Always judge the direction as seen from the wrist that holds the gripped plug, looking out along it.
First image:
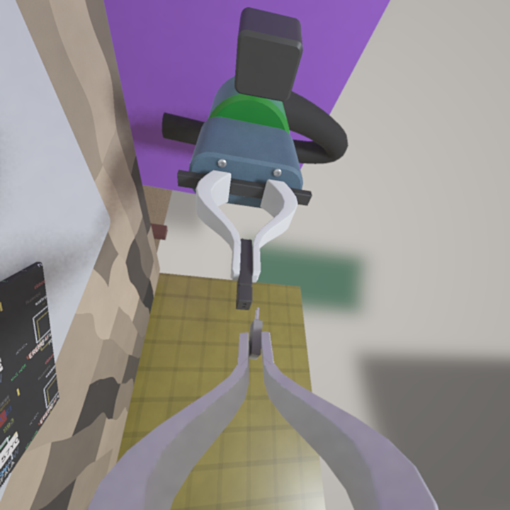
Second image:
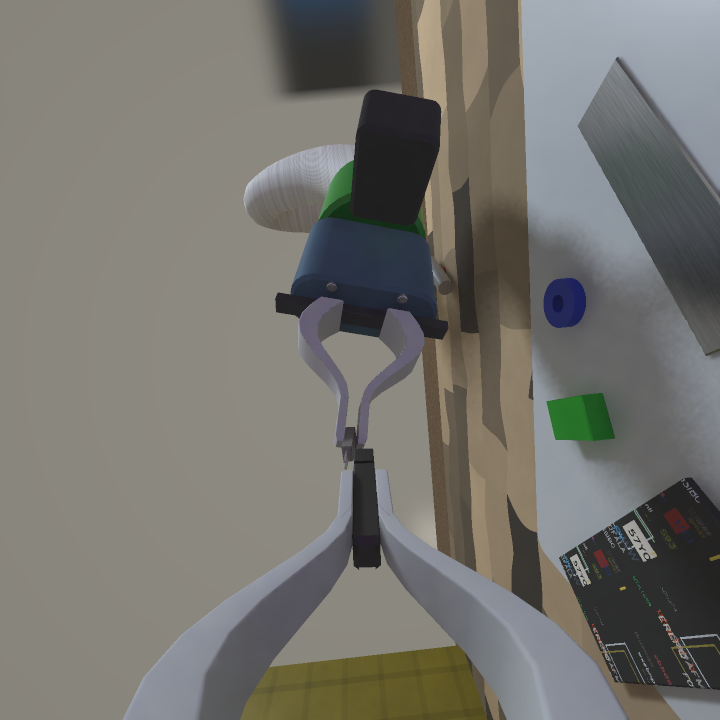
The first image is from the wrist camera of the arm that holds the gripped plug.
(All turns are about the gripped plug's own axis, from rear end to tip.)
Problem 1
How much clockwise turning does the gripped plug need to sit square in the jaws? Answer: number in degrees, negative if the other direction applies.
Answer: -16
